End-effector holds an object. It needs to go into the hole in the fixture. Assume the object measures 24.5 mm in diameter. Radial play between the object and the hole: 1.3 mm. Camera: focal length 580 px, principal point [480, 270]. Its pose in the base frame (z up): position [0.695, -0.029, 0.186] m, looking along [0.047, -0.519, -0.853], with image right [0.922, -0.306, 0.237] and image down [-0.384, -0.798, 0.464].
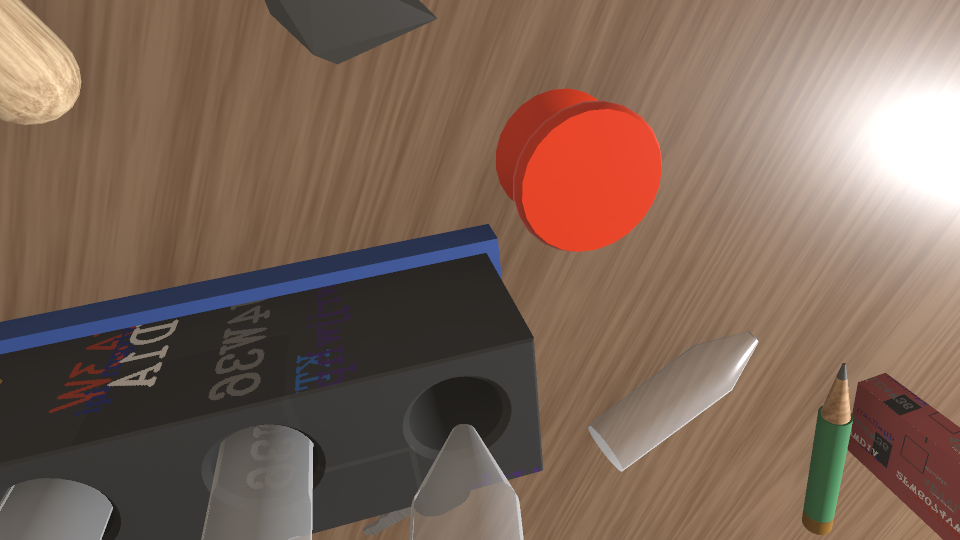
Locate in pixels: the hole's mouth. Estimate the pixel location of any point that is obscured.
[458, 419]
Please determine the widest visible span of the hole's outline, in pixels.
97
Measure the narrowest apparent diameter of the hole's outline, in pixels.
71
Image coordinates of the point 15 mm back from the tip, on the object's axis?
[464, 481]
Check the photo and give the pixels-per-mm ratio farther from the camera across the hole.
2.6
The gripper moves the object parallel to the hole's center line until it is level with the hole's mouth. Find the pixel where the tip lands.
[454, 401]
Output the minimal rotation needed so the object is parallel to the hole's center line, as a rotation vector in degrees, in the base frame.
[-1, 12, 0]
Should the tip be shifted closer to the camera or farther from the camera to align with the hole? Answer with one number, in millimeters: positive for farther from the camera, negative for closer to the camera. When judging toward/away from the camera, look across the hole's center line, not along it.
6.9
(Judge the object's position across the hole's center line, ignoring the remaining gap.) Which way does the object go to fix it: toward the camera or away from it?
Away from the camera, 6.9 mm.
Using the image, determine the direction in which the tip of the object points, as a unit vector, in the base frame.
[0.21, 0.02, -0.98]
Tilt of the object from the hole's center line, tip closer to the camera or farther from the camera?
Closer
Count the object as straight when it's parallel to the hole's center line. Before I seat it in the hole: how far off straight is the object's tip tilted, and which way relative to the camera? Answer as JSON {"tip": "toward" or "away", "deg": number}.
{"tip": "toward", "deg": 3}
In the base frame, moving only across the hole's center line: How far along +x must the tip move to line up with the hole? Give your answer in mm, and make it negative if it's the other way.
-1.3
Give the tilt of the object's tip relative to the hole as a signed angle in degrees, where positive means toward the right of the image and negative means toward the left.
+12°
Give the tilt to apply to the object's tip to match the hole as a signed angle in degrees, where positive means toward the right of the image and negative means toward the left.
-12°
